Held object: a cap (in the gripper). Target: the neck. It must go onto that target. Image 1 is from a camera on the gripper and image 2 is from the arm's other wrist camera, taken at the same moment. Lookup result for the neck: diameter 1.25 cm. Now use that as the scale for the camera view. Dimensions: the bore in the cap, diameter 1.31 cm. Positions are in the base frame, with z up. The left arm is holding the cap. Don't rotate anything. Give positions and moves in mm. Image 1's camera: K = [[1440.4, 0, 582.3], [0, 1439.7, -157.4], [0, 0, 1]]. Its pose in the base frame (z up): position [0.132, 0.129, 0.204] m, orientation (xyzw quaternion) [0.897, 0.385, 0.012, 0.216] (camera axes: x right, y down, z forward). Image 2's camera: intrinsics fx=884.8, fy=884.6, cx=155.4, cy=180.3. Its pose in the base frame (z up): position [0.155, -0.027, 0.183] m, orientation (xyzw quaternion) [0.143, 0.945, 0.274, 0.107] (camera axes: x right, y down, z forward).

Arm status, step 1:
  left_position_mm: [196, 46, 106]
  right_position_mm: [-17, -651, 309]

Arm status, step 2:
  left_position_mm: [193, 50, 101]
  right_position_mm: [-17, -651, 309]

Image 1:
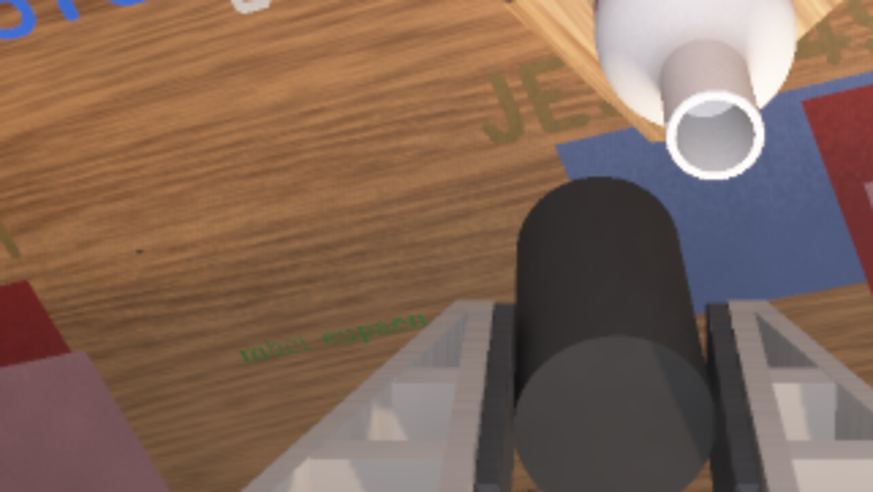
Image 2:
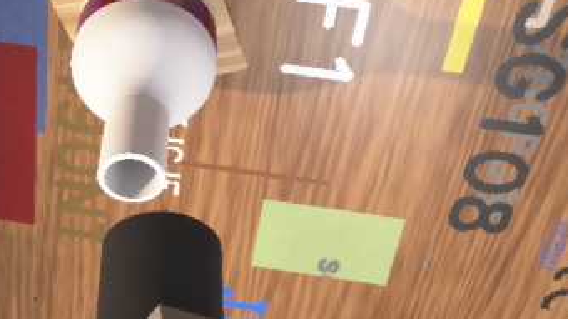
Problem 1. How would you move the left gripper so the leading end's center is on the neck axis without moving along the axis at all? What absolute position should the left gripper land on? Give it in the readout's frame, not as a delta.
[204, 60, 99]

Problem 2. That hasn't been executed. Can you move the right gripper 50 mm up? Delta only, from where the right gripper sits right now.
[0, 0, 50]
